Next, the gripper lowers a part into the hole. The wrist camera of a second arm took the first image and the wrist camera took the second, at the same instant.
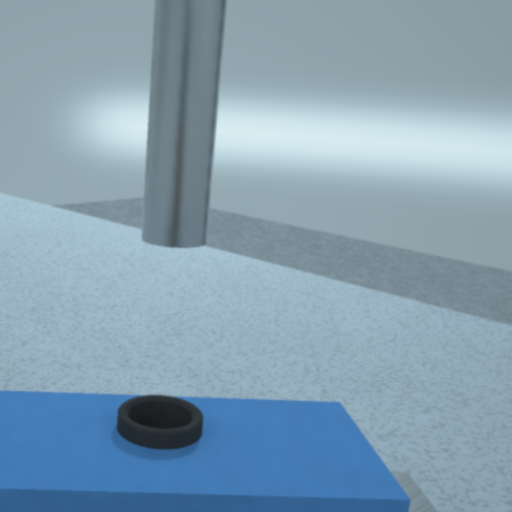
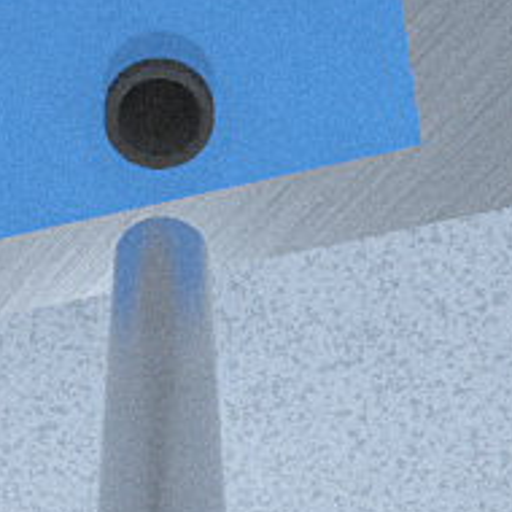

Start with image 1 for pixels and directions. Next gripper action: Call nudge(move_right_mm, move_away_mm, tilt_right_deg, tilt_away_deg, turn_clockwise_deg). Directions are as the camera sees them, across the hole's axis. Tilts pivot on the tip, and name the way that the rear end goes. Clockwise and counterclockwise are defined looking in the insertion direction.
nudge(-0.3, -5.6, 0, 0, 0)
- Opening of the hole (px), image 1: (160, 412)
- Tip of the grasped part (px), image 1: (174, 240)
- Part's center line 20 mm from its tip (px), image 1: (180, 146)
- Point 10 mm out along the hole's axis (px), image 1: (163, 370)
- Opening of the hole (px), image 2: (158, 119)
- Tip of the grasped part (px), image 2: (161, 259)
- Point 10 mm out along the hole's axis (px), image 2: (158, 144)
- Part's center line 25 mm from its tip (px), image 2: (161, 355)
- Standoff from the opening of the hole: 38 mm
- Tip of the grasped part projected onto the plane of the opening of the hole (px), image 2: (161, 150)
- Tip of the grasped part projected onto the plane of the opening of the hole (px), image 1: (162, 401)
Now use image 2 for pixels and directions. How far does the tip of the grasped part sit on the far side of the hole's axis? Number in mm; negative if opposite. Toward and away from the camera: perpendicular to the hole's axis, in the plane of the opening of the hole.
6
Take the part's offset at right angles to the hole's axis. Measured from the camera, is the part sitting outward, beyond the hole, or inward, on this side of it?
Outward
